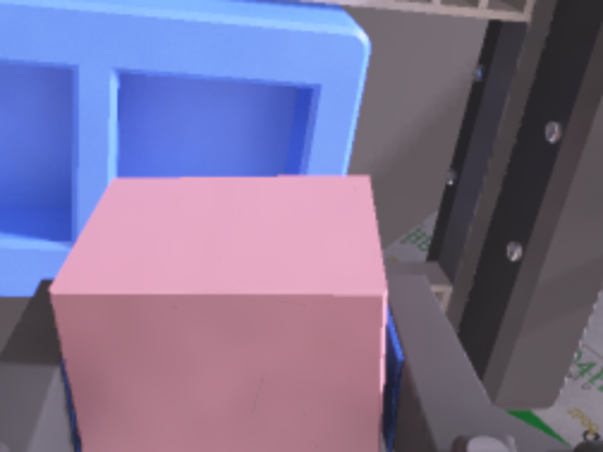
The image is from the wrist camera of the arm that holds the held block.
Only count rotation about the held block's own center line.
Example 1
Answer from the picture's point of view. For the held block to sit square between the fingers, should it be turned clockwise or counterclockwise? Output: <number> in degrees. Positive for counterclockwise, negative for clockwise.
-2.7
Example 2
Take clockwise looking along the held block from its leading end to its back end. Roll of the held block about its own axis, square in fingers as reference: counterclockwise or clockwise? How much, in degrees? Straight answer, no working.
2.7 degrees clockwise
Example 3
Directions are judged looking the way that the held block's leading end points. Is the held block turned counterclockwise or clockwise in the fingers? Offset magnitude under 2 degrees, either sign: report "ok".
Counterclockwise
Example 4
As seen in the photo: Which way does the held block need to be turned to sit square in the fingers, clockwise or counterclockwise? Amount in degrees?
2.7 degrees clockwise
